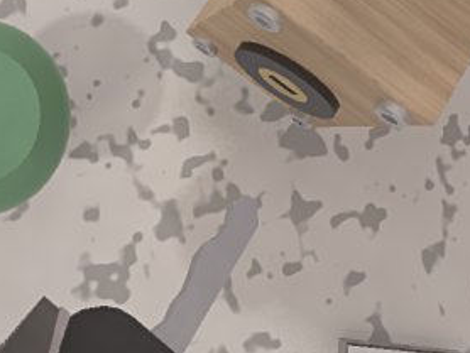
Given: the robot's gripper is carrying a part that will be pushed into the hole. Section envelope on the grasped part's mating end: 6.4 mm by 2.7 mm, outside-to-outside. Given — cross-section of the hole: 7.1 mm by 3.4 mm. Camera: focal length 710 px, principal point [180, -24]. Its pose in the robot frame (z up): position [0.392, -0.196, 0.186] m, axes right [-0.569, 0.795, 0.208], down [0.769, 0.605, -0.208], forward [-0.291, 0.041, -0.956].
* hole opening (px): [282, 84]
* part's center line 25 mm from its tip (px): [167, 334]
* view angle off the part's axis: 67°
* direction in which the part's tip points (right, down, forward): [0.54, -0.63, 0.56]
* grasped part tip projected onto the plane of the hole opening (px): [331, 68]
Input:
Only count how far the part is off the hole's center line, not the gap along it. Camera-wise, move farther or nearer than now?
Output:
Farther
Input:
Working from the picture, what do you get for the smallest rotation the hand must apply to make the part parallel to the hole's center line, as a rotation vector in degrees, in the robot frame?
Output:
[0, 17, 4]
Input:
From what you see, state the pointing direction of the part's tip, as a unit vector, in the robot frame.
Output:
[-0.95, 0.08, -0.29]
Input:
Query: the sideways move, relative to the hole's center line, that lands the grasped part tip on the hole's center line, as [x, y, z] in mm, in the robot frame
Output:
[0.0, 1.8, -29.6]
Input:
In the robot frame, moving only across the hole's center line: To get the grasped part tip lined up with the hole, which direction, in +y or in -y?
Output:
+y
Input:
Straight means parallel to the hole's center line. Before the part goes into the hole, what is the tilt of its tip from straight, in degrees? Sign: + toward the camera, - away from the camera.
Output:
-17°
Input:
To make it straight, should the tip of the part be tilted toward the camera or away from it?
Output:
The tip should be tilted 17° toward the camera.
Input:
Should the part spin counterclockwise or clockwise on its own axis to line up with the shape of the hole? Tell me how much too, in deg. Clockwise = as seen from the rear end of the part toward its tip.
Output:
clockwise, 1°
